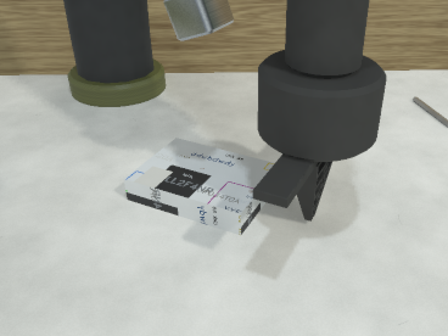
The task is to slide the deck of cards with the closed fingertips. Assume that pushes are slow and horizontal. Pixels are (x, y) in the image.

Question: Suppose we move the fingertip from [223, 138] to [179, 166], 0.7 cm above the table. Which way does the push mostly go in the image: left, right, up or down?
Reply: left

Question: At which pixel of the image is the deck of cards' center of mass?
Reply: [205, 181]

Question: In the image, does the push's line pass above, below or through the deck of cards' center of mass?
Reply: Above it

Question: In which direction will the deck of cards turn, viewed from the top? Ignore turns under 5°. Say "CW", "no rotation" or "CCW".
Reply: CCW
